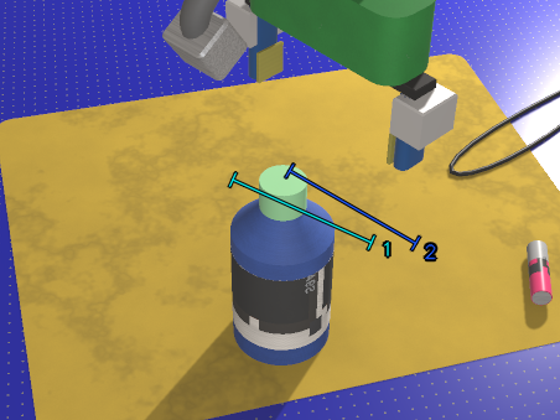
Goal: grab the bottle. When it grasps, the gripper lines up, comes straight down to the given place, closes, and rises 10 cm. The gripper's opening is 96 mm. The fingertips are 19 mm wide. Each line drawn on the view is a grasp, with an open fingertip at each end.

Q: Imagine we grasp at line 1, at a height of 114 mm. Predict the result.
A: It's held firmly, and lifts cleanly.
